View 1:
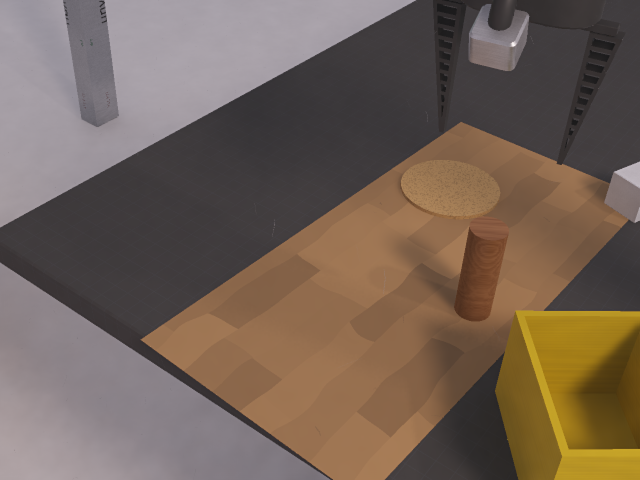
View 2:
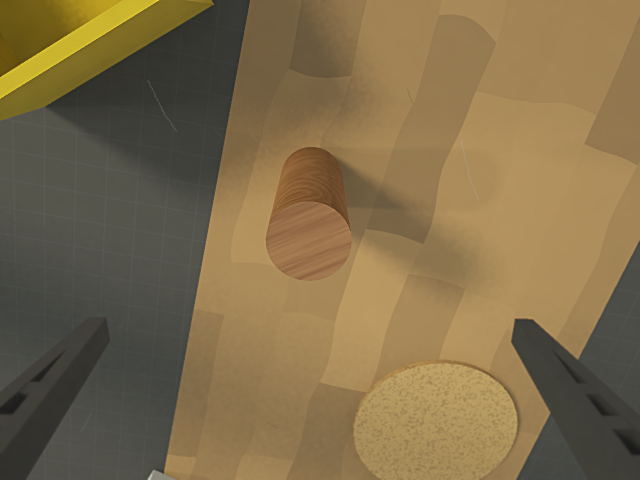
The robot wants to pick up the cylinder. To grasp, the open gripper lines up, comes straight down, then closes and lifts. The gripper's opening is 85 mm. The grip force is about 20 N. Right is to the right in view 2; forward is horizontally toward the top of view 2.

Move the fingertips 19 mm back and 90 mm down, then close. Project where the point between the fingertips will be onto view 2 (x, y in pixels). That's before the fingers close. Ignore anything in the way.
(314, 246)

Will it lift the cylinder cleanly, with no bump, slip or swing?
Yes.

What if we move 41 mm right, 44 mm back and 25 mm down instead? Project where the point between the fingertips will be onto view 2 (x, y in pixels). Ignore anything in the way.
(456, 415)

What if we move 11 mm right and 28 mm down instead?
(355, 271)
